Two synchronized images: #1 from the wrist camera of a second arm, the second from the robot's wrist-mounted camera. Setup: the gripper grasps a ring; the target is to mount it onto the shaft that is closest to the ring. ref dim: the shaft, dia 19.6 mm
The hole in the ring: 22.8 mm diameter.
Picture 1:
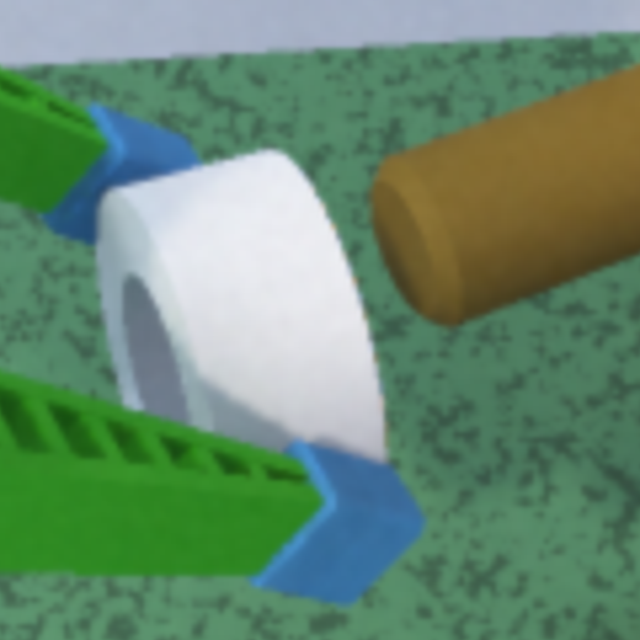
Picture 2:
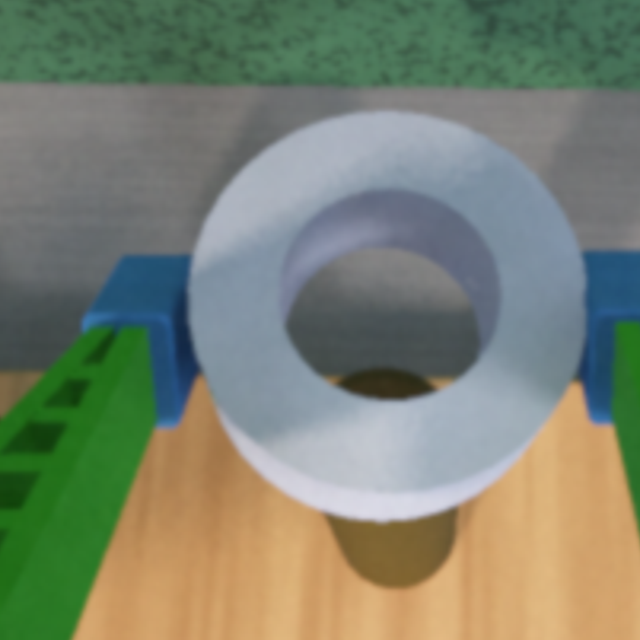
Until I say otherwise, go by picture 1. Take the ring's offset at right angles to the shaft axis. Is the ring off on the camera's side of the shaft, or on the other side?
the other side
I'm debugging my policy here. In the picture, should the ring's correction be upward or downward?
Upward
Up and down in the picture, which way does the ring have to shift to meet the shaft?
Up
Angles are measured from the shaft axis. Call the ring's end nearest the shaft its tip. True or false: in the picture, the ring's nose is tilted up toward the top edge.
False
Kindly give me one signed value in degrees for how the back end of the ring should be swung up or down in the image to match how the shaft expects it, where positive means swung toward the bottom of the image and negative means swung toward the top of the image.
+5°
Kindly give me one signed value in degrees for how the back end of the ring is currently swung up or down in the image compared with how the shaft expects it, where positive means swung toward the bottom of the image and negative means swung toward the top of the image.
-5°
